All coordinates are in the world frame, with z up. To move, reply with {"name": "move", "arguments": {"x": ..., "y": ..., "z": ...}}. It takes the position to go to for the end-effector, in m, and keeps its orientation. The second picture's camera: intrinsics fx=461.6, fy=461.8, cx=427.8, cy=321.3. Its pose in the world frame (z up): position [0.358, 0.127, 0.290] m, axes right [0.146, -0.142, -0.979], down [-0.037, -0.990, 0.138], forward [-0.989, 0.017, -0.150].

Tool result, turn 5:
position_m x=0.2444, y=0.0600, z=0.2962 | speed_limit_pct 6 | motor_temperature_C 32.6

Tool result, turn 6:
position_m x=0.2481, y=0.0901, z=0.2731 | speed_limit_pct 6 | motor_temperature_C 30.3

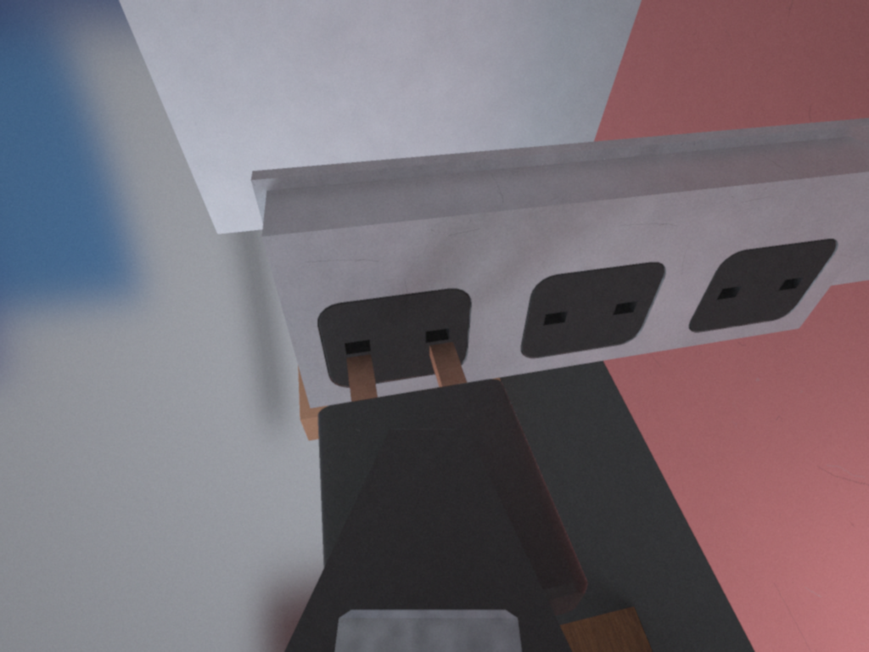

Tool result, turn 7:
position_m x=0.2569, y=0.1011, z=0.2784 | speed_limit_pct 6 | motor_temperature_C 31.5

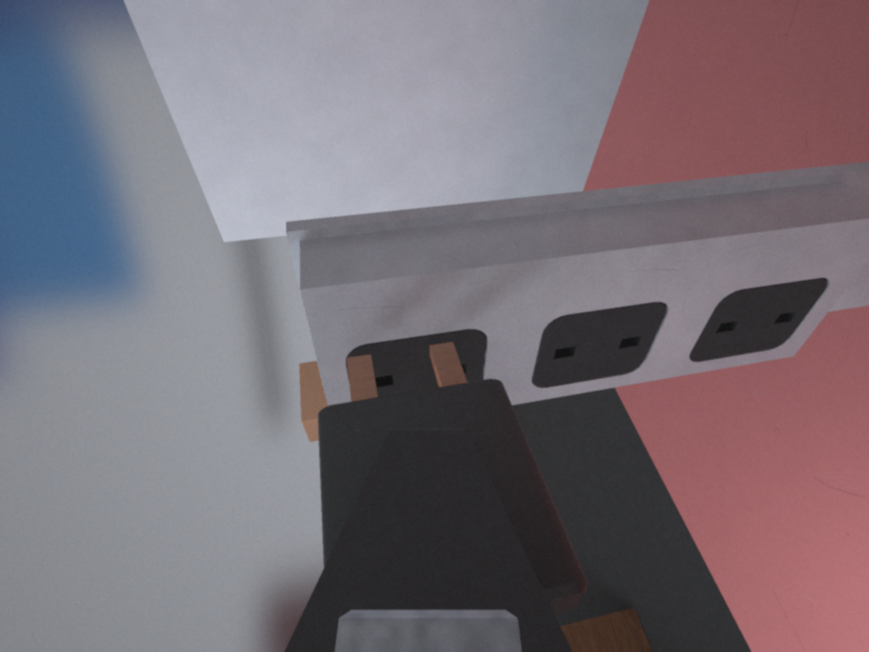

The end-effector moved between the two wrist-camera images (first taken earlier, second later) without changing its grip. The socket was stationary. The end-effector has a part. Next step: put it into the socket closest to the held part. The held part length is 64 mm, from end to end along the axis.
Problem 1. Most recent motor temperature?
31.5 C
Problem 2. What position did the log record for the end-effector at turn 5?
x=0.2444, y=0.0600, z=0.2962
